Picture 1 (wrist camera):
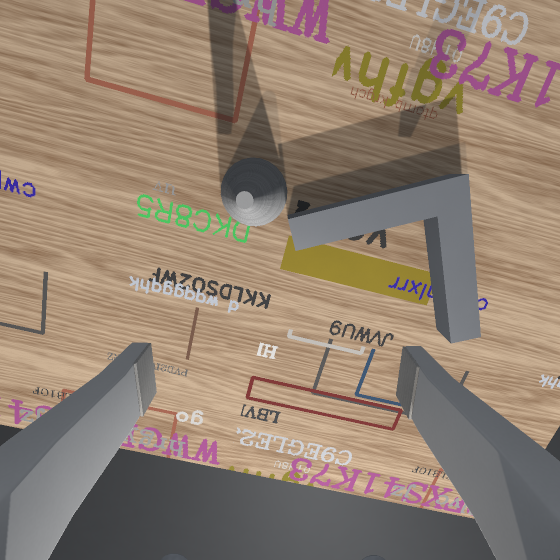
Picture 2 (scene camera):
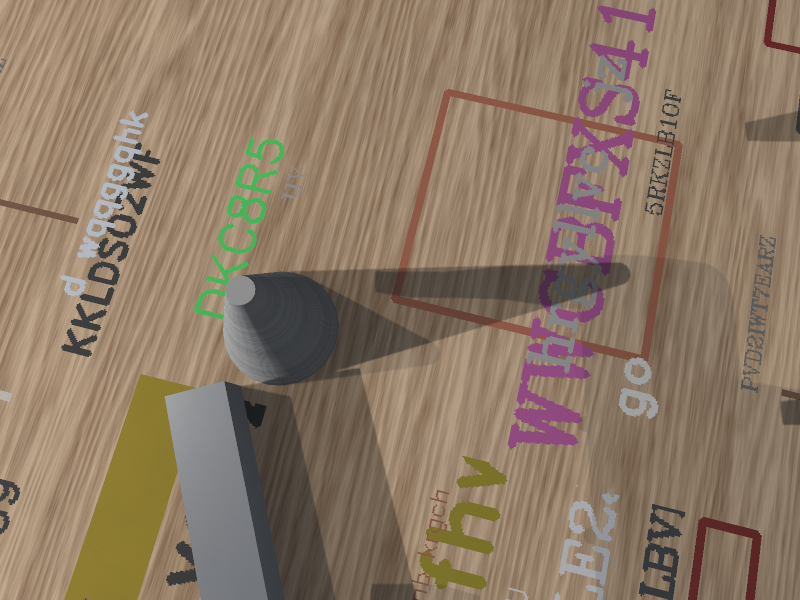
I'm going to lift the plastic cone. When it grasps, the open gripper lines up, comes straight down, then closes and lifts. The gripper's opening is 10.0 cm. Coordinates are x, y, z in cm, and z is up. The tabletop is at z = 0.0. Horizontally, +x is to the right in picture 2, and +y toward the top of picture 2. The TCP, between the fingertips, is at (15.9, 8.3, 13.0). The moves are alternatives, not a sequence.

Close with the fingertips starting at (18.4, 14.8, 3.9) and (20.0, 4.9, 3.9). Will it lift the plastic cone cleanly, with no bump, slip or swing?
No

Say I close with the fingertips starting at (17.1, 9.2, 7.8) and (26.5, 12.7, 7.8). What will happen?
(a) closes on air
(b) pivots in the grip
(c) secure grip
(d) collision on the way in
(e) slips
a

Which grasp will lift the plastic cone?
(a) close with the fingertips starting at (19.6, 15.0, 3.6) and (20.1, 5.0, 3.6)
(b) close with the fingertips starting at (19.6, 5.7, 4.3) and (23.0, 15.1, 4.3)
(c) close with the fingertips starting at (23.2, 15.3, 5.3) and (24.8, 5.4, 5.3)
(b)

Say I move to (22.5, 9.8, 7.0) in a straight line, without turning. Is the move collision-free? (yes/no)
yes
